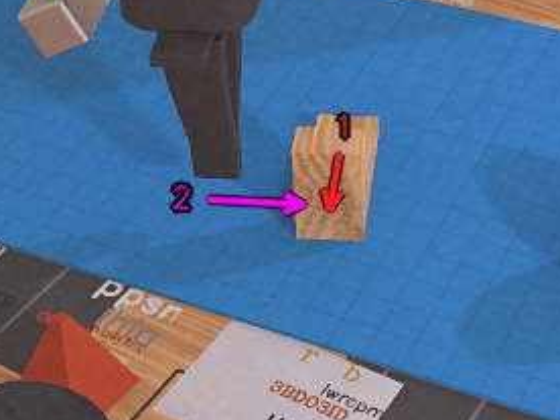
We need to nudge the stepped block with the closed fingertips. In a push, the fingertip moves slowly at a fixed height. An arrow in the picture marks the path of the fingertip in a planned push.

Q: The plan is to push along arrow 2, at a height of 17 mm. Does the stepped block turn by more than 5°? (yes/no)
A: yes
